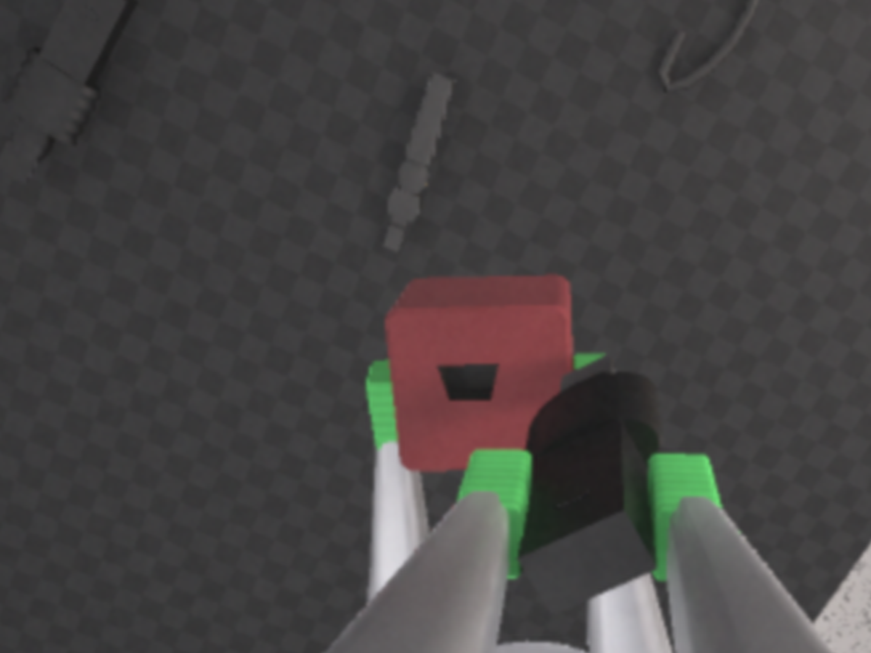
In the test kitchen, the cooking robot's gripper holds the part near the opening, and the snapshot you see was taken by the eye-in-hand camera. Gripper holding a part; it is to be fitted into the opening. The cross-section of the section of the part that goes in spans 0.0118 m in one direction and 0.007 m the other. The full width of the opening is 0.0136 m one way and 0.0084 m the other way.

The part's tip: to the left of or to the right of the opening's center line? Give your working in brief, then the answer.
Tip at [593, 377], opening at [469, 382]
Gap along the axis ≈ 3.3 mm
Pushed straight in, it lands at [592, 373]
Its miss has a component of 122.1 px right
Scale that way ≈ 4.6 px/mm
Offset = 122.1 / 4.6 = 26.5 mm
Answer: Right
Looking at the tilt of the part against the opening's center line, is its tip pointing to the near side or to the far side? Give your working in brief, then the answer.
Tip at [593, 377]
50 mm back along its center line: [590, 473]
If it were straight, that would be at [600, 466]
The difference has a component of 7.7 px to the far side
At about 5.48 px/mm, that's 7.7 / 5.48 = 1.4 mm
Its rear end leans asin(1.4 / 50) = 2° that way, so its tip points to the near side
Answer: Near side
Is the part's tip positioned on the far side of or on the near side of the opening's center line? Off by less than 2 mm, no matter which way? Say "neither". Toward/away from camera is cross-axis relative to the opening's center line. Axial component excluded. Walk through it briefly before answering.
Tip at [593, 377], opening at [469, 382]
Gap along the axis ≈ 3.3 mm
Pushed straight in, it lands at [592, 373]
Its miss has a component of 24.1 px to the near side
Scale that way ≈ 4.38 px/mm
Offset = 24.1 / 4.38 = 5.5 mm
Answer: Near side
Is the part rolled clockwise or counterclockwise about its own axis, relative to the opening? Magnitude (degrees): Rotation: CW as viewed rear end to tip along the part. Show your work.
Across its tip, its midline runs from [570, 388] to [615, 366]
Matched to the opening, that would run from [568, 378] to [618, 377]
So it's rolled about 26° counterclockwise
Answer: Counterclockwise, 26 degrees
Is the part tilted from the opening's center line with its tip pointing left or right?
Right
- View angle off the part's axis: 19 degrees
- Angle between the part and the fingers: 1 degree
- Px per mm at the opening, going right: 4.6
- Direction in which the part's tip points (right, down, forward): [-0.01, -0.41, 0.91]
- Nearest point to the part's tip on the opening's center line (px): [467, 387]
